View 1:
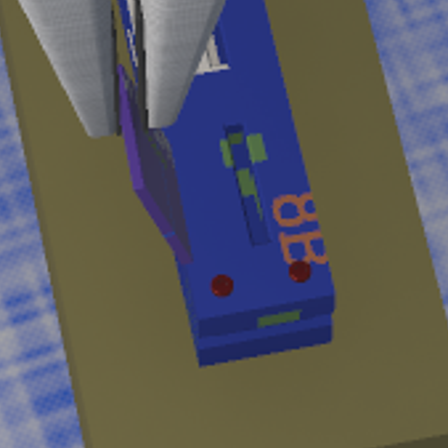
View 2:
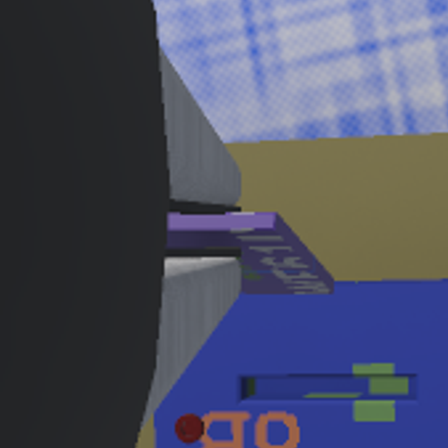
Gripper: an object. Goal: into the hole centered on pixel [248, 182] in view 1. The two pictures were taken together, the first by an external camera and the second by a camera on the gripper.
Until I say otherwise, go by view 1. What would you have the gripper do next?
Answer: Tilt the object's tail end 14 degrees right and 2 degrees farther from the camera, pivoting on its leading end. Move the object 13 mm right and 11 mm farther from the camera. Then slide it straight in.
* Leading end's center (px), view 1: (176, 205)
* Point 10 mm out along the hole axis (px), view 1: (248, 155)
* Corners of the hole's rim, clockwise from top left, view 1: (226, 125), (242, 122), (270, 240), (253, 243)
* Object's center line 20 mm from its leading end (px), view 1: (146, 156)
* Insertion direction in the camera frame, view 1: [-0.03, 0.38, 0.93]
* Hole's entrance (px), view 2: (326, 389)
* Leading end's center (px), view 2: (245, 286)
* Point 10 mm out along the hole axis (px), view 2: (310, 397)
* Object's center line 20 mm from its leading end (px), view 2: (200, 248)
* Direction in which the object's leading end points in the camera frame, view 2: [0.20, 0.26, 0.94]
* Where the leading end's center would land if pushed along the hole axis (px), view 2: (268, 283)
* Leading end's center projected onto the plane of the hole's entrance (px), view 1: (177, 235)
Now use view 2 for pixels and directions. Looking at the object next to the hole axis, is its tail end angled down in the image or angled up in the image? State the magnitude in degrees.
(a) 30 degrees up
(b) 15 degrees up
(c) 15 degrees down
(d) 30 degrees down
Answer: b
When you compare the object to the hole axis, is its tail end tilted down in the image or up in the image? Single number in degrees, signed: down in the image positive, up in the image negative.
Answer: -15
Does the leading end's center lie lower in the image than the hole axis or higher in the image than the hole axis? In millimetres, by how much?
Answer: 15 mm higher
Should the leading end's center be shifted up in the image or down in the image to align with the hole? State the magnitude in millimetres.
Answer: 15 mm down
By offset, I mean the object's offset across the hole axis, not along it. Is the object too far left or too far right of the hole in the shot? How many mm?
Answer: Left, 8 mm
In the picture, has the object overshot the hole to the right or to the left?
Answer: It has overshot to the left.
